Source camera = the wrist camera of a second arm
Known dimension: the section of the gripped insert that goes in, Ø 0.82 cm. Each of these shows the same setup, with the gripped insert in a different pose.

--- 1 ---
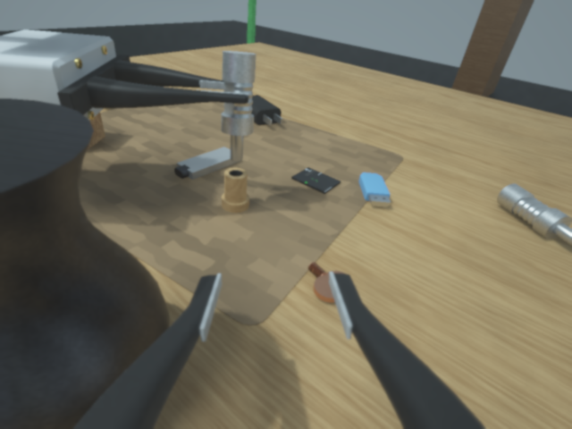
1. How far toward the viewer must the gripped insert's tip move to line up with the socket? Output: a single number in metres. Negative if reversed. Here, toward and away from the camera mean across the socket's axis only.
-0.0014
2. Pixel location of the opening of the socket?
x=235, y=173
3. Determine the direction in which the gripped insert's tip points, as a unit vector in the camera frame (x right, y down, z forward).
[-0.08, 0.88, 0.47]

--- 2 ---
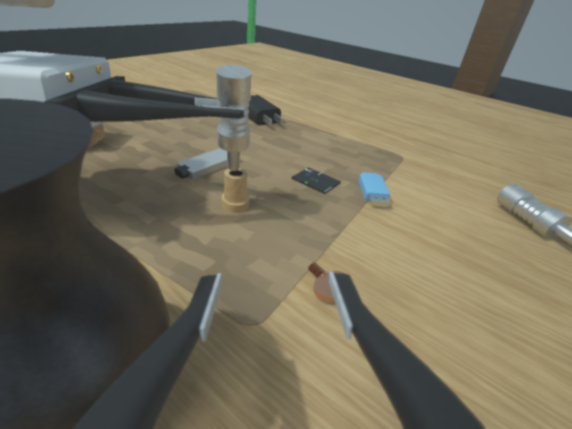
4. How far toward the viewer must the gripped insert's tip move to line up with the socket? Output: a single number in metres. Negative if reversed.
-0.0001
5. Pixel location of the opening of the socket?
x=235, y=173
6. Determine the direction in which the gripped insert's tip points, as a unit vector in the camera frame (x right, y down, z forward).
[-0.09, 0.73, 0.68]

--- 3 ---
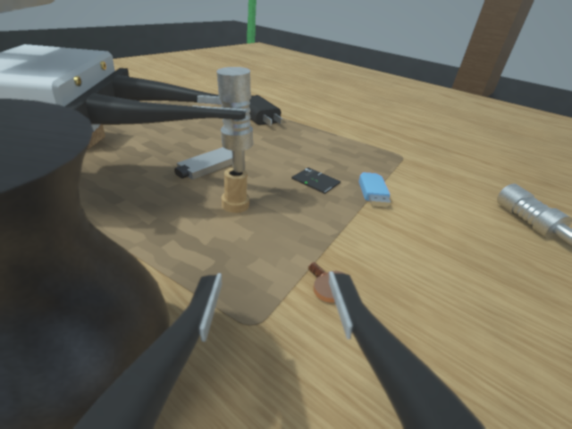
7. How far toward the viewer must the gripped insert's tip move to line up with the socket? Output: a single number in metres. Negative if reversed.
0.0017
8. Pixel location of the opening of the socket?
x=235, y=173
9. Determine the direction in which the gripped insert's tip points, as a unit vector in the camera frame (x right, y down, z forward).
[-0.01, 0.80, 0.60]

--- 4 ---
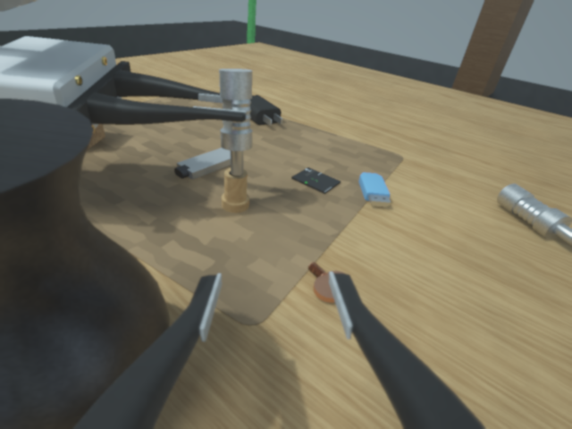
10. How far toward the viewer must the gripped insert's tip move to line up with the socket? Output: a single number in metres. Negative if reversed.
-0.0046
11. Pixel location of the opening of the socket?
x=235, y=173
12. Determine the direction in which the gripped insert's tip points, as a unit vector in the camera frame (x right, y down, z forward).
[-0.04, 0.89, 0.46]

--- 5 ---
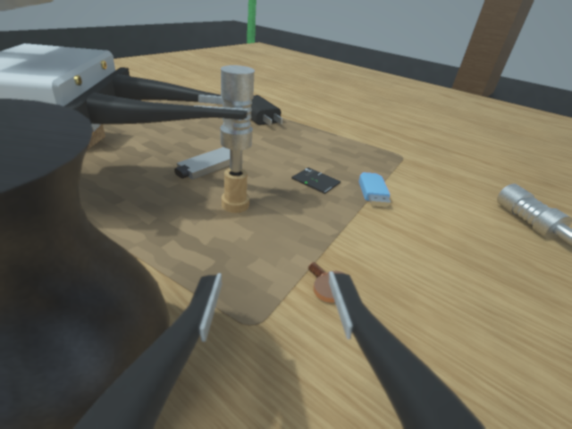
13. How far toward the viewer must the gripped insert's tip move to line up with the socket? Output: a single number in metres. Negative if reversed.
0.0001
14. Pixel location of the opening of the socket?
x=235, y=173
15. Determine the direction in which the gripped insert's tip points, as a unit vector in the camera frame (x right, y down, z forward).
[-0.08, 0.81, 0.58]

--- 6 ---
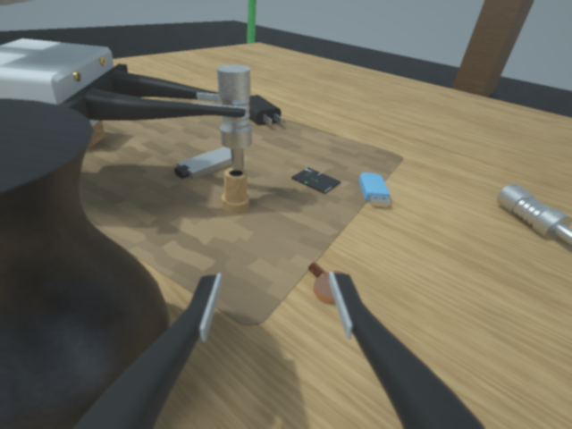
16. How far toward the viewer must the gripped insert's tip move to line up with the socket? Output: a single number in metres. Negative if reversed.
0.0023
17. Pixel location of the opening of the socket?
x=235, y=173
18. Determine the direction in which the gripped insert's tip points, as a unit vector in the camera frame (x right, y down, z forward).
[-0.02, 0.81, 0.58]

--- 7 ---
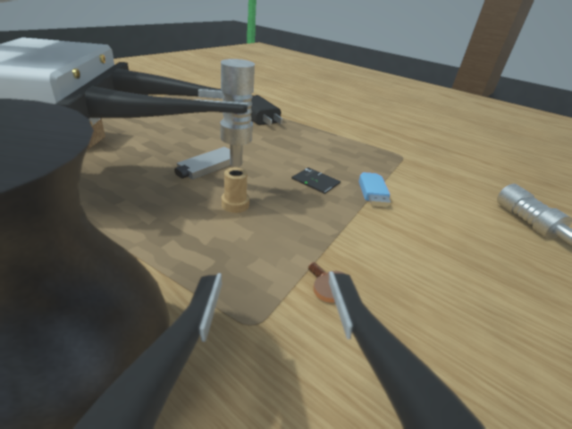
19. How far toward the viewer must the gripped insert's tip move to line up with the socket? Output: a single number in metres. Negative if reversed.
0.0000
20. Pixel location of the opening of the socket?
x=235, y=173
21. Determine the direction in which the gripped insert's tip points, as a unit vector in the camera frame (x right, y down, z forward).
[-0.08, 0.81, 0.58]

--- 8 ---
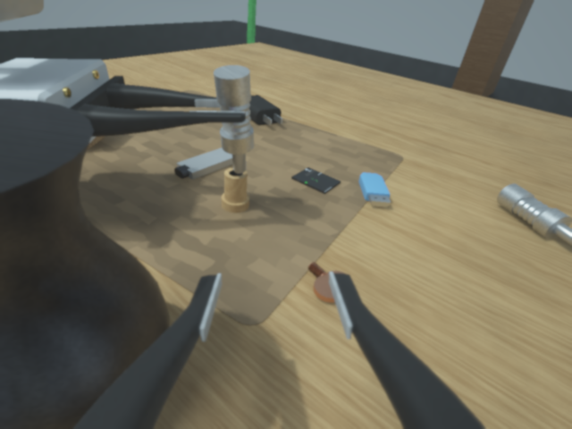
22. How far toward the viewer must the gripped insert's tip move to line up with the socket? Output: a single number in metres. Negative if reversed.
-0.0055
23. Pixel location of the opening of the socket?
x=235, y=173
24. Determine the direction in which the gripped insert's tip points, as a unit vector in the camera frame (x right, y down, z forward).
[0.00, 0.72, 0.69]
